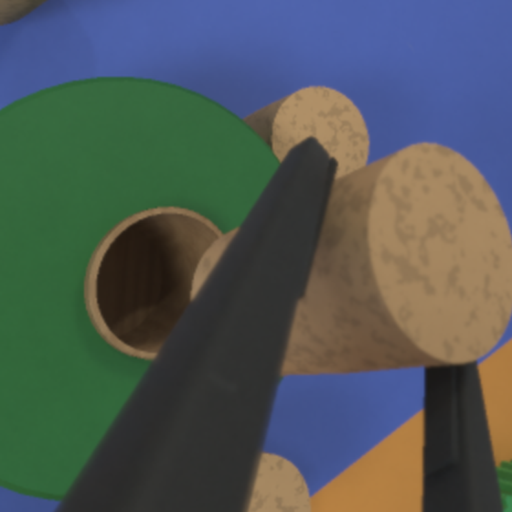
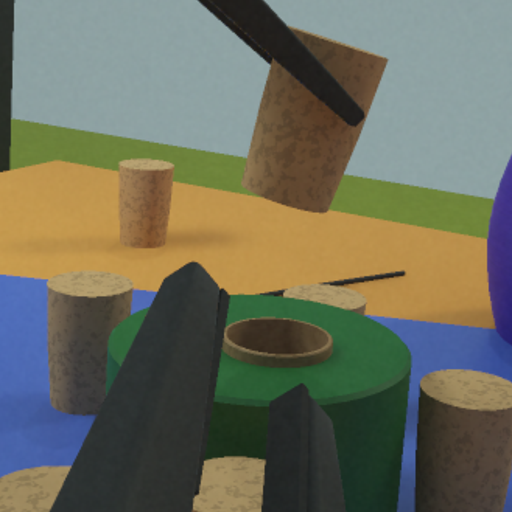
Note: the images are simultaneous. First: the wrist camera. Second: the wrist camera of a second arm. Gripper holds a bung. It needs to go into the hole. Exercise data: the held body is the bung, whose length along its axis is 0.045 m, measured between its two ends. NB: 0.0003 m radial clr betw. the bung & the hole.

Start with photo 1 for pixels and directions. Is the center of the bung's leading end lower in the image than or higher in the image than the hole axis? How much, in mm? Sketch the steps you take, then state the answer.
Tip at [255, 299], hole at [167, 281]
Gap along the axis ≈ 41.7 mm
Pushed straight in, it lands at [170, 295]
Its miss has a component of 13.7 px down in the image
Scale that way ≈ 4.81 px/mm
Offset = 13.7 / 4.81 = 2.8 mm
Final answer: lower, 2.8 mm

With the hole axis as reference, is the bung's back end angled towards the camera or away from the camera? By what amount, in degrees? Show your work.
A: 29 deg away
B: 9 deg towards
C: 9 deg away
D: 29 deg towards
Tip at [255, 299]
30 mm back along its center line: [373, 268]
If it were straight, that would be at [347, 303]
The difference has a component of 28.1 px away from the camera
At about 5.69 px/mm, that's 28.1 / 5.69 = 4.9 mm
Its back end leans asin(4.9 / 30) = 9° that way, so its tip points towards the camera
Final answer: C

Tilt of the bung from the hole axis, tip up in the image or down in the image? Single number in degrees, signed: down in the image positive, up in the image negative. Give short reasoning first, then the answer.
Tip at [255, 299]
30 mm back along its center line: [373, 268]
If it were straight, that would be at [347, 303]
The difference has a component of 36.6 px up in the image
At about 6.94 px/mm, that's 36.6 / 6.94 = 5.3 mm
Its back end leans asin(5.3 / 30) = 10° that way, so its tip points down in the image
Final answer: 10

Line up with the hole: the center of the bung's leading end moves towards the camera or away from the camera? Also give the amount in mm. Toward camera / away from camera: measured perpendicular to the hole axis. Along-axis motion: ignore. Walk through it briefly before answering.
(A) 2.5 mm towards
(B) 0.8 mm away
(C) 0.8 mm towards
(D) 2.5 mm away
Photo 1: tip at [255, 299], hole at [167, 281]
Photo 2: tip at [284, 196], hole at [277, 335]
Let g be the gap along the axis, d the offset away from photo 1's camera, and s the offset downward in photo 1
s ≈ 2.9 mm
In photo 1 it looks 14.9 mm out along the axis: 0.34 g + 0.94 d - 0.02 s = 14.9
In photo 2 it looks 38.2 mm out along the axis: 0.94 g - 0.2 d - 0.28 s = 38.2
Solving: g = 41.7 mm, d = 0.8 mm
Final answer: C
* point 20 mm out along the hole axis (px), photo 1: [203, 282]
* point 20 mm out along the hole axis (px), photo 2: [282, 269]
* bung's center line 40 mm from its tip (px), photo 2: [329, 60]
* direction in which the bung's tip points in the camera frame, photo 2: [-0.31, 0.94, 0.12]
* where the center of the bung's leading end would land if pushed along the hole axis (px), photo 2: [274, 338]
